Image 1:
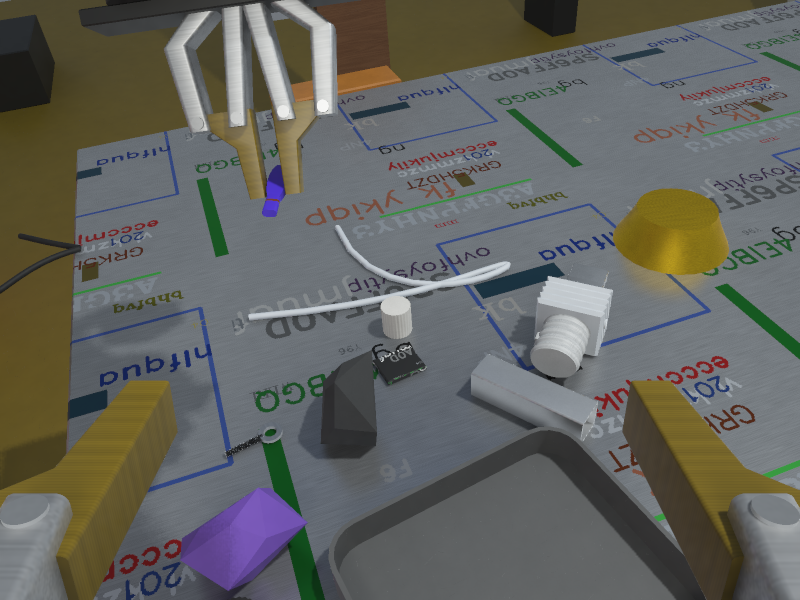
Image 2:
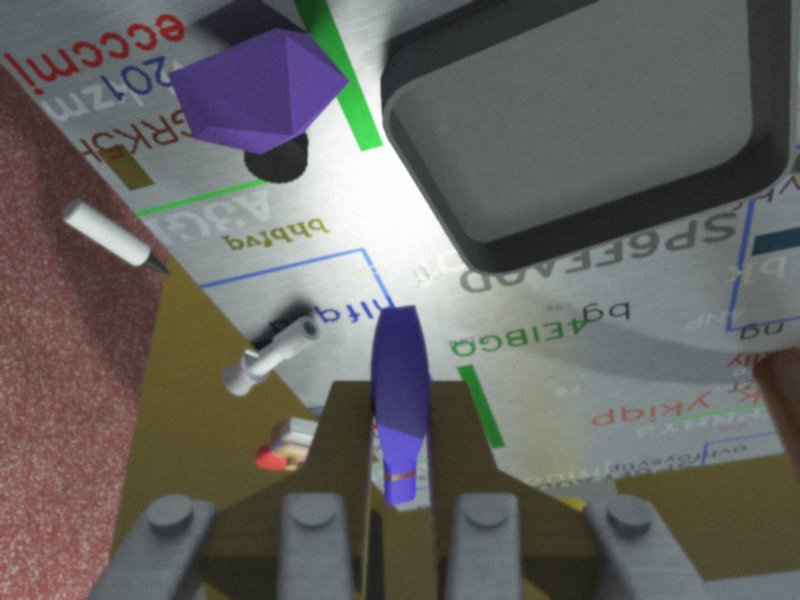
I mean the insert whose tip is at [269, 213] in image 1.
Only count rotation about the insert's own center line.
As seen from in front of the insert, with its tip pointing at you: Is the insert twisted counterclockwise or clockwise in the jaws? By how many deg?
clockwise, 12 degrees
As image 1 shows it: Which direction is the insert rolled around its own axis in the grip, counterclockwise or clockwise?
clockwise
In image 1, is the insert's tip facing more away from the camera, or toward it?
toward
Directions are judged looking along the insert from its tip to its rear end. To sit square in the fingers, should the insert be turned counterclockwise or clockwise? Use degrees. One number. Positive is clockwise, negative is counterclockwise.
-12
